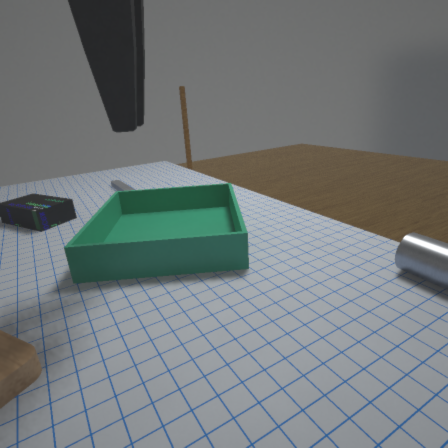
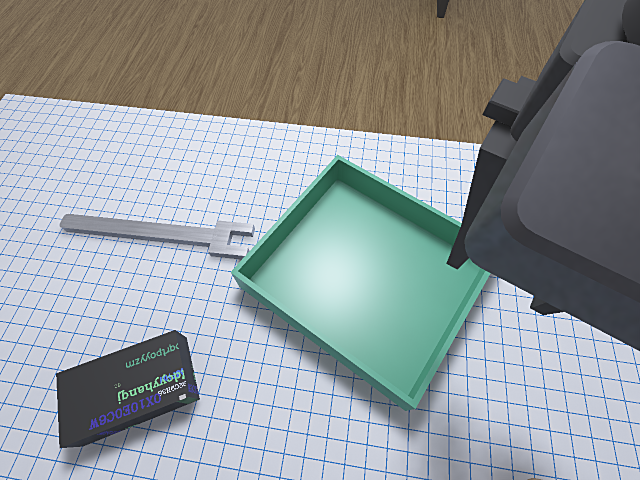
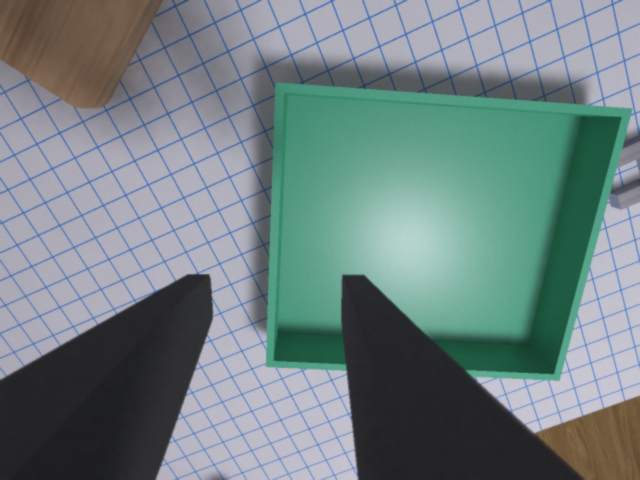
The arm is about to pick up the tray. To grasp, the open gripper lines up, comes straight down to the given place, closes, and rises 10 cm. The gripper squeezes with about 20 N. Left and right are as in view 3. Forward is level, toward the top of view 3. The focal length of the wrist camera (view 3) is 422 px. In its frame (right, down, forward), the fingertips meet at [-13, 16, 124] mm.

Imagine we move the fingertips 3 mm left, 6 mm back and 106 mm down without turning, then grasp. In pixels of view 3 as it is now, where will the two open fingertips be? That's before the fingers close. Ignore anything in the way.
[251, 223] and [322, 223]

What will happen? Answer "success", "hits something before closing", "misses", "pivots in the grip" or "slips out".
success
